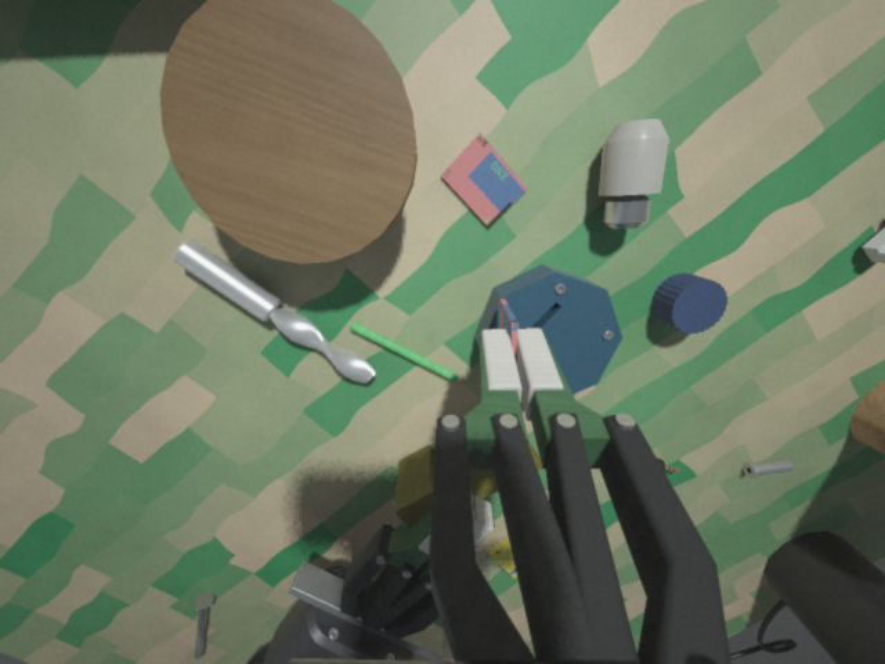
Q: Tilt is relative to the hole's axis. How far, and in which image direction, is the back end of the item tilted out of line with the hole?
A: 4° to the left
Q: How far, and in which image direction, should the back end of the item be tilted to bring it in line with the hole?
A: 4° to the right
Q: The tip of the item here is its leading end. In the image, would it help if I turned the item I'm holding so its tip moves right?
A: No
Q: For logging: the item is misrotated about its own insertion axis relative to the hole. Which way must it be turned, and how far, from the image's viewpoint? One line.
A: clockwise 44 degrees
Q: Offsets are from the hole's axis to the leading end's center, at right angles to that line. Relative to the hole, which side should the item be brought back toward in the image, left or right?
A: Right
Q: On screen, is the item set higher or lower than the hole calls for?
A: higher
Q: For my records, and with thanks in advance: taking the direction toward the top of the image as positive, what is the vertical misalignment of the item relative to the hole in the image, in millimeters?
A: +2.9 mm
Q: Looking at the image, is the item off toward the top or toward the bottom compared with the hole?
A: It's off toward the top of the image.
